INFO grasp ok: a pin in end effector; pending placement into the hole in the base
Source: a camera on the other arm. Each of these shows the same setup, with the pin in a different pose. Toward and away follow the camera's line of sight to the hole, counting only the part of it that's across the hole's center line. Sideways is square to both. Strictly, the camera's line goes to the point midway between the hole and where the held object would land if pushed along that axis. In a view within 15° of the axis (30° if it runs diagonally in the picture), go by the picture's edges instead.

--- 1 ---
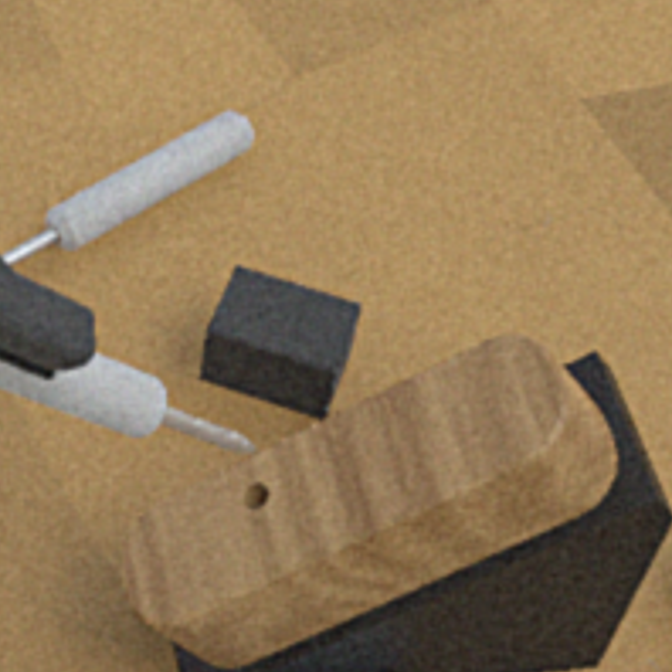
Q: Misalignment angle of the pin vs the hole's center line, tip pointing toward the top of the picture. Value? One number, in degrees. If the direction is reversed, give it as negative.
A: 11.7
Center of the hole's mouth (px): (256, 496)
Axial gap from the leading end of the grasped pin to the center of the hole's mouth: 0.6 mm

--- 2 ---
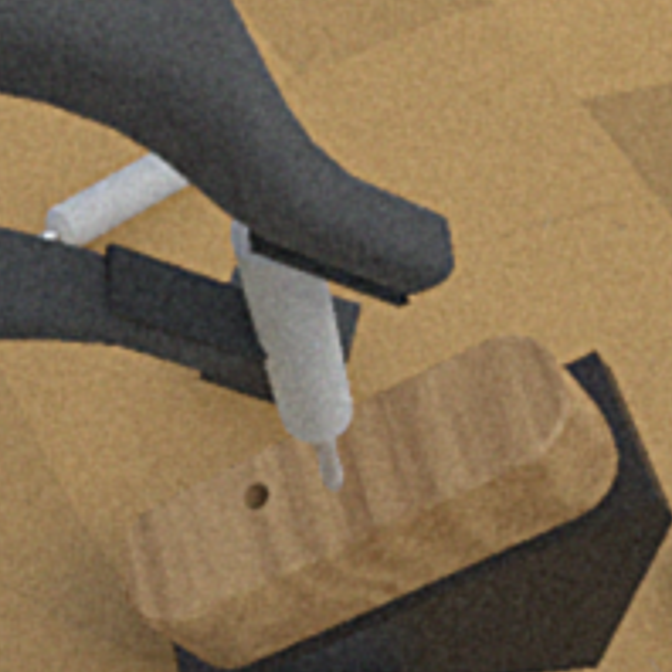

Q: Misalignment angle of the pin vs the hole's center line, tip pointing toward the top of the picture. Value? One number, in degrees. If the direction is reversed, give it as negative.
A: -12.9
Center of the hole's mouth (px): (256, 496)
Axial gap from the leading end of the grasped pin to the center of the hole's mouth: 8.7 mm

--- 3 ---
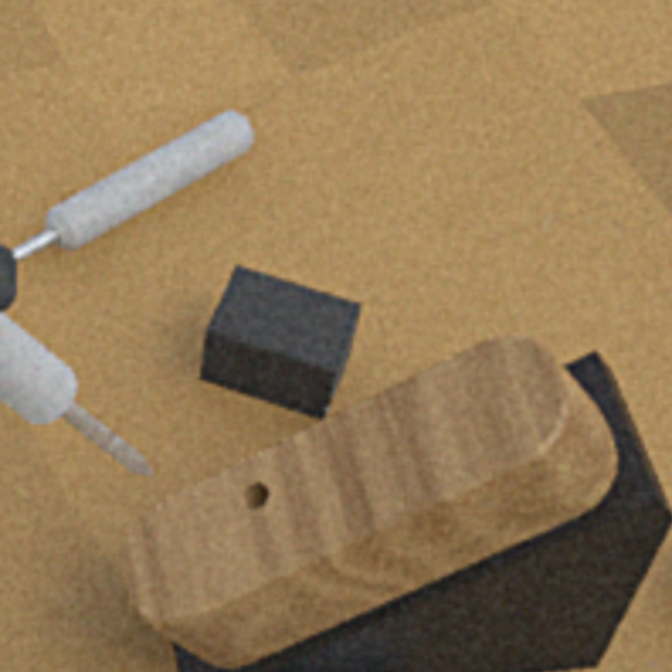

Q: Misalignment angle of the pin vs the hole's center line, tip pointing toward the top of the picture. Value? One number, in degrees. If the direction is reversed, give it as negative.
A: -0.9
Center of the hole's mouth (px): (256, 496)
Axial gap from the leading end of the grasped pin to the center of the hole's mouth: 17.2 mm

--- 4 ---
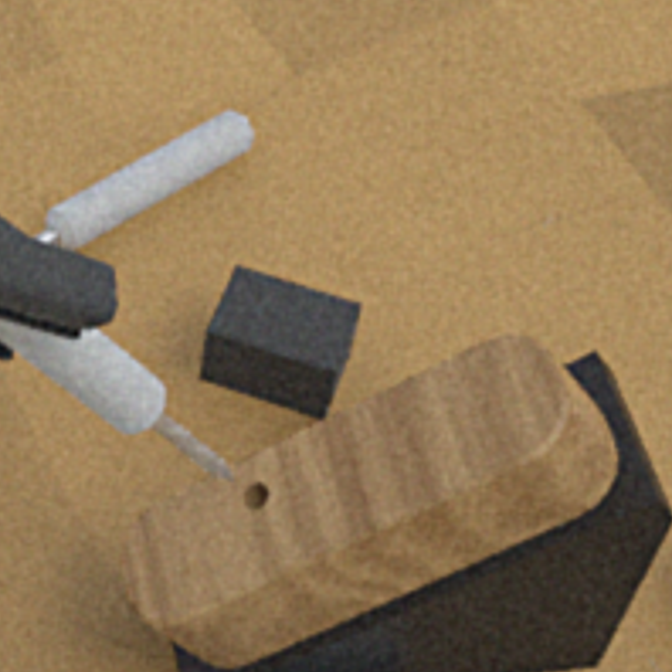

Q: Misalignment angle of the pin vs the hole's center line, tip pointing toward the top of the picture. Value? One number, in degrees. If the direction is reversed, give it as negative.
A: 0.0
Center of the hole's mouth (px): (256, 496)
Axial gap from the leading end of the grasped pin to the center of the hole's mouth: 1.5 mm

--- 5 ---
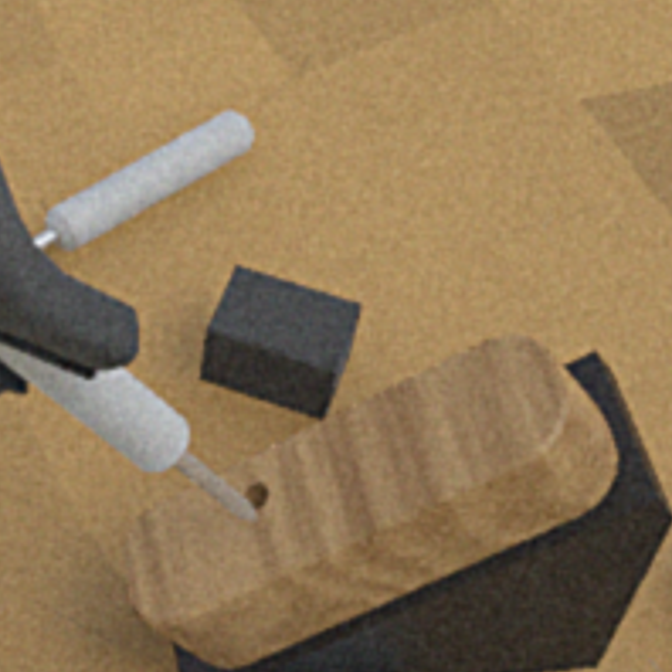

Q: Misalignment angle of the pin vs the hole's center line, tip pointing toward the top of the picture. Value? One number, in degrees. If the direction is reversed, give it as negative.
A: -0.8
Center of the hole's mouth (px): (256, 496)
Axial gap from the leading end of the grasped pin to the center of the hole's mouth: 0.2 mm

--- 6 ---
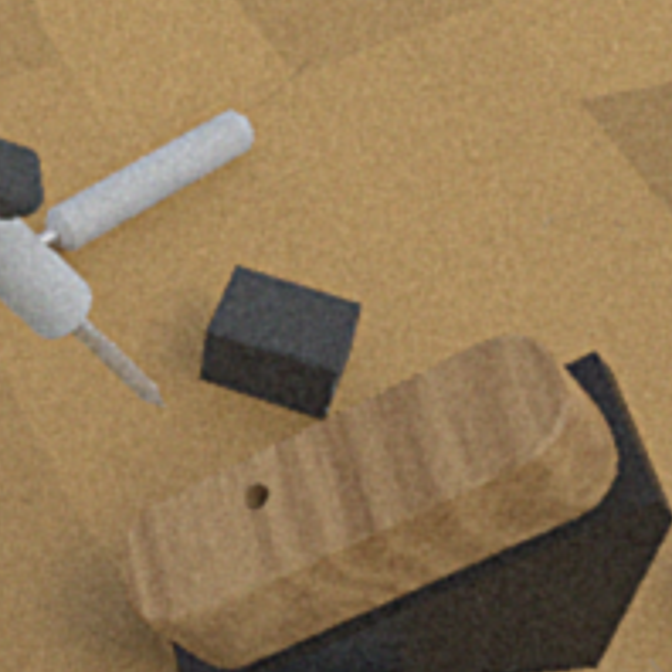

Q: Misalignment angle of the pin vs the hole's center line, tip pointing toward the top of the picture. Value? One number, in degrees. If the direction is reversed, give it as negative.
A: -3.2
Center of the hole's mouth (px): (256, 496)
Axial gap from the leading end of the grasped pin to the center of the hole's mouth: 28.0 mm
